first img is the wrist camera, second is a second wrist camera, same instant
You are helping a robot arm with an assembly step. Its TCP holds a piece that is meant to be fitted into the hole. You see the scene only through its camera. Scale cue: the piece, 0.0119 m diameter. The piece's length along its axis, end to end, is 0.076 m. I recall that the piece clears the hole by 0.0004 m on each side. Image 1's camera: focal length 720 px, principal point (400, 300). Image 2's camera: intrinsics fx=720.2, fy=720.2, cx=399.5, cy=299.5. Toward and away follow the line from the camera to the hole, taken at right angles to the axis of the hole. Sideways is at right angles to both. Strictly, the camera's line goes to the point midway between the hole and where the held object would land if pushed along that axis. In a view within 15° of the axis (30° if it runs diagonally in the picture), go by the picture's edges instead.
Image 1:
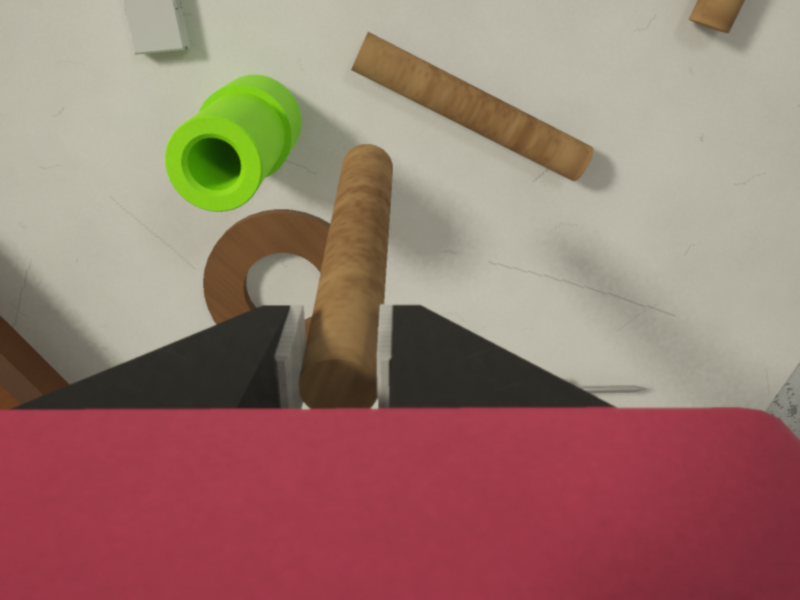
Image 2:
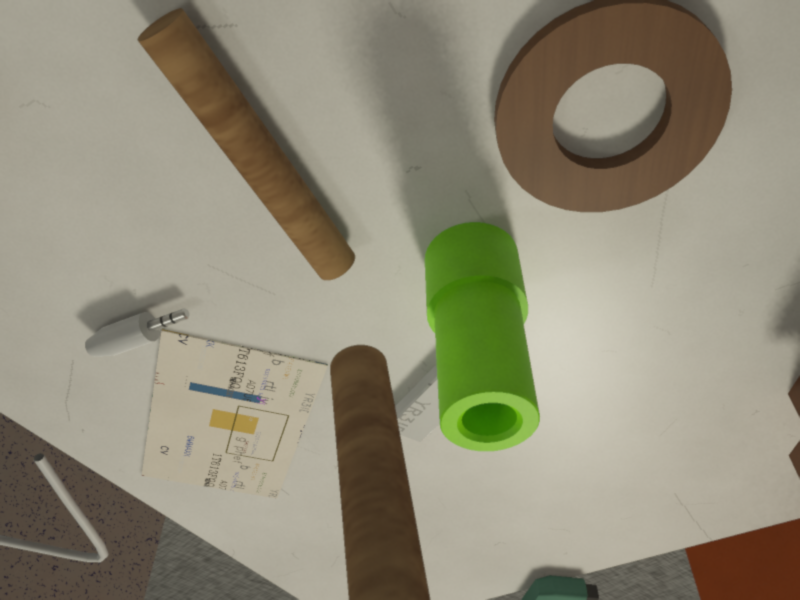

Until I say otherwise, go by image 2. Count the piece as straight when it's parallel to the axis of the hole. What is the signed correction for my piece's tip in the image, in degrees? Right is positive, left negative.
8.0°
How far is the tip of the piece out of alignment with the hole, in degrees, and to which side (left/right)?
8.0 degrees, left
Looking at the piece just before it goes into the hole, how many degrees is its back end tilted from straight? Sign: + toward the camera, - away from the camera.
+7.8°
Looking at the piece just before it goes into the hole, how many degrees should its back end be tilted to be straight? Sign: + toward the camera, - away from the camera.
-7.8°
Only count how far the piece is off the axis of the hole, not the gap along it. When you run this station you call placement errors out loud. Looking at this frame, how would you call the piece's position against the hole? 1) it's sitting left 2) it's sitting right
1
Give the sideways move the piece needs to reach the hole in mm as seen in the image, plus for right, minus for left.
+28.1 mm
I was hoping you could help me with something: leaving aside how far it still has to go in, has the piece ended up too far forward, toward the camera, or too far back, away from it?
forward
